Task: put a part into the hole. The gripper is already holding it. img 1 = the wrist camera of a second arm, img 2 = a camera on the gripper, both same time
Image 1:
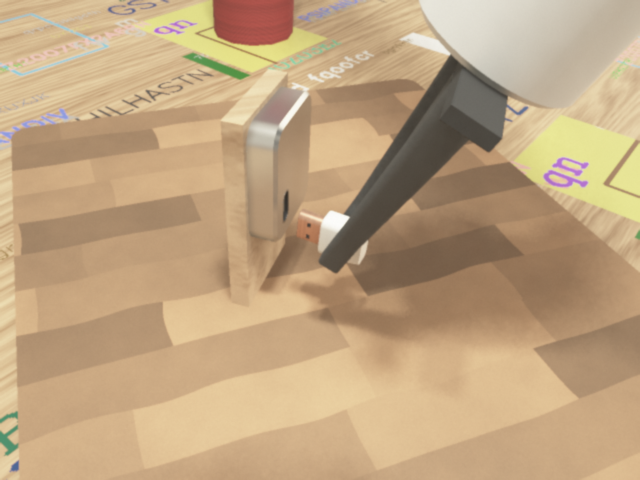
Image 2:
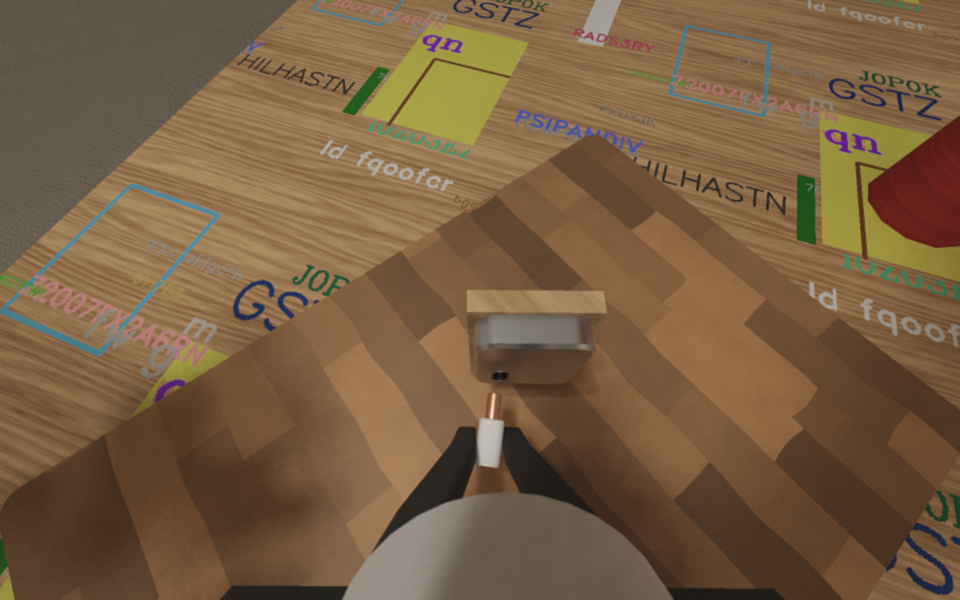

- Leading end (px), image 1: (300, 222)
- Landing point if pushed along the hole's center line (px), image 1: (283, 219)
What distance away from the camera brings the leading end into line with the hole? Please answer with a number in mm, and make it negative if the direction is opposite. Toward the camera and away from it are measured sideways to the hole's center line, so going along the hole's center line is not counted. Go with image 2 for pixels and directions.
-5
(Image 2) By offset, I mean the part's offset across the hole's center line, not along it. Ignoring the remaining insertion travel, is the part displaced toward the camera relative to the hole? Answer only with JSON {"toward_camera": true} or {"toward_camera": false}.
{"toward_camera": false}
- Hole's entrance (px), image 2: (500, 376)
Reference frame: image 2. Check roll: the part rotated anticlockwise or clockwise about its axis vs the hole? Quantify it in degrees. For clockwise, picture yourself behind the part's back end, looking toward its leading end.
0 deg
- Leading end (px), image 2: (494, 395)
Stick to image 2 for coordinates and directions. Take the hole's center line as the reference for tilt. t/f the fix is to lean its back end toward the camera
true
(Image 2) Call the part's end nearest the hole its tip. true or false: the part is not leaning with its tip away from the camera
true
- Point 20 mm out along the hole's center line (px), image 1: (330, 216)
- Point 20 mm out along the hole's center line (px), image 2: (500, 422)
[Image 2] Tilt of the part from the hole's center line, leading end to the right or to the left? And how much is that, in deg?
Right, 7 deg
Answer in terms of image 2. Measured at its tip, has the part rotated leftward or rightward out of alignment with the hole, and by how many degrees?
Rightward, 7°
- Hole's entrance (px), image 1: (285, 206)
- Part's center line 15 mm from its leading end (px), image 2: (490, 429)
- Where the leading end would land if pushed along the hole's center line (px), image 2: (494, 379)
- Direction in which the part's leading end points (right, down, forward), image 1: [-0.91, -0.33, 0.25]
